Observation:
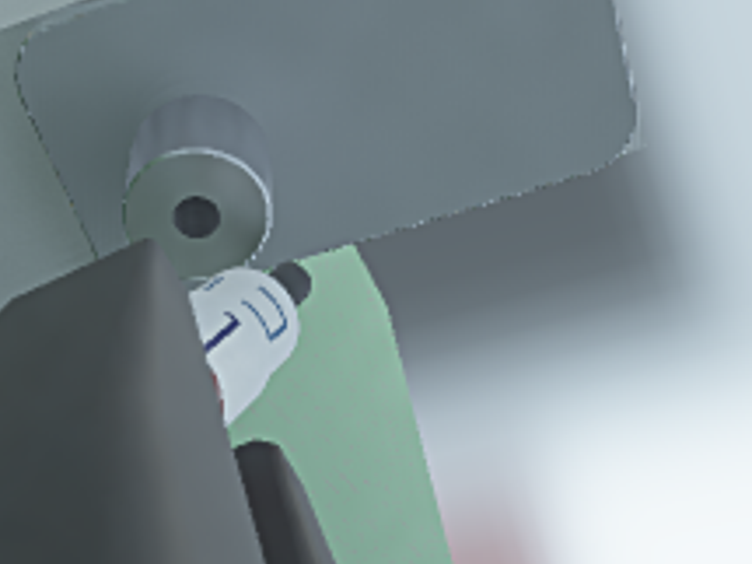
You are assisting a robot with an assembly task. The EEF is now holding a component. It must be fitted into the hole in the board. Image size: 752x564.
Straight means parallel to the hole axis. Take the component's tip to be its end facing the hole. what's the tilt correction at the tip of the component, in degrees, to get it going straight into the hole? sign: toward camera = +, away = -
+13.0°
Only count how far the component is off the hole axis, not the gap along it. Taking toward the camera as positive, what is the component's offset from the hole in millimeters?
-7.2 mm
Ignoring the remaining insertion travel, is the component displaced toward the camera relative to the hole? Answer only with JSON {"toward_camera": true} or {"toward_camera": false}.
{"toward_camera": false}
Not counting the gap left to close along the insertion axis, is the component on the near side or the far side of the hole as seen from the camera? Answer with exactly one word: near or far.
far
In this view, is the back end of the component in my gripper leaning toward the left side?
Yes
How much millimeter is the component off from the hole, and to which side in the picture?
11.5 mm to the right
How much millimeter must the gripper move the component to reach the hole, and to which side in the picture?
11.5 mm to the left
